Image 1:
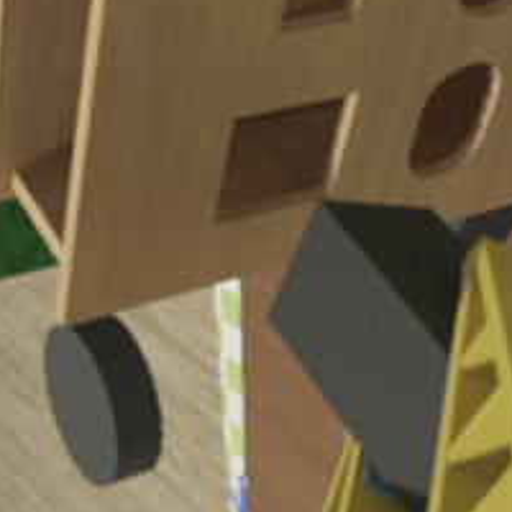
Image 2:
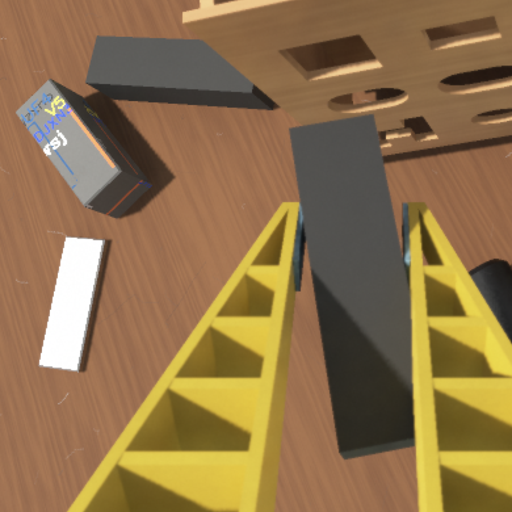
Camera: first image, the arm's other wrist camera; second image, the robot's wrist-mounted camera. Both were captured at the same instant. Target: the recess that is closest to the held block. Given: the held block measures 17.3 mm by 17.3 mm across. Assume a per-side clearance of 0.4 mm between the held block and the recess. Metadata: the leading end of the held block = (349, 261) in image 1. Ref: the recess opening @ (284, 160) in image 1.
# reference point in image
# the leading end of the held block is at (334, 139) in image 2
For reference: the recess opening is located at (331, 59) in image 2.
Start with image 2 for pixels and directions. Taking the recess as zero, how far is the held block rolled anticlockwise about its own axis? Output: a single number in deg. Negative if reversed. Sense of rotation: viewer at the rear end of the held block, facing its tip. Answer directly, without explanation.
-16
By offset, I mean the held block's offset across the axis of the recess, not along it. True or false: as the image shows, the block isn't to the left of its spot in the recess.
False
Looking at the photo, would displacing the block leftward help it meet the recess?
No
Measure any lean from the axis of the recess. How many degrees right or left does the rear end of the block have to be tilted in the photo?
6° left.
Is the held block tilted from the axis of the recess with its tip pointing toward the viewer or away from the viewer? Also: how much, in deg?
away, 6°
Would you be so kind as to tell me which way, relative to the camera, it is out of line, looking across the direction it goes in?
Toward the camera
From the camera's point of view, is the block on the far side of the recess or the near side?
The near side
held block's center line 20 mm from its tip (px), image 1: (432, 363)
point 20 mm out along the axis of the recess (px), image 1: (365, 261)
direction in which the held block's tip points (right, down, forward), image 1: [-0.53, -0.57, 0.63]
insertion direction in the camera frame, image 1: [-0.56, -0.65, 0.51]
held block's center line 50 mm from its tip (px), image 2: (376, 376)
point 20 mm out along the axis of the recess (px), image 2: (337, 145)
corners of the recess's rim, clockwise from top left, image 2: (277, 50), (359, 34), (382, 66), (307, 81)
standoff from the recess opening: 19.1 mm
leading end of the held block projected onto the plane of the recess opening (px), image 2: (328, 56)
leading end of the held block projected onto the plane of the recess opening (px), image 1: (273, 164)
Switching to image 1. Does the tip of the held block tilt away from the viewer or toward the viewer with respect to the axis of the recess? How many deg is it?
away, 9°
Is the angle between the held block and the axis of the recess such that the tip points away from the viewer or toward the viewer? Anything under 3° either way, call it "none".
away
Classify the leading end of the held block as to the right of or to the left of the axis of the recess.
left
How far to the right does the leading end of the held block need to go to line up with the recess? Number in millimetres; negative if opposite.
1.5
